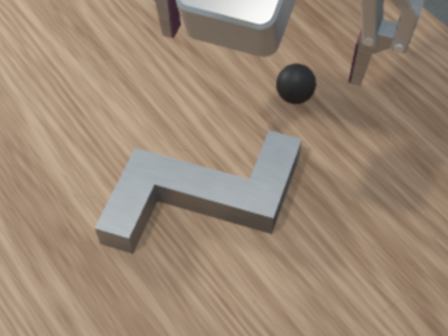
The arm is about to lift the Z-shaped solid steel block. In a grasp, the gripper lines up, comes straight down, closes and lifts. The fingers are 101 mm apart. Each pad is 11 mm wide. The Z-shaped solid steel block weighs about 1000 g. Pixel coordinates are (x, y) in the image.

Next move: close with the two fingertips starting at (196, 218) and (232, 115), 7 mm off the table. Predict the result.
It's held firmly, and lifts cleanly.
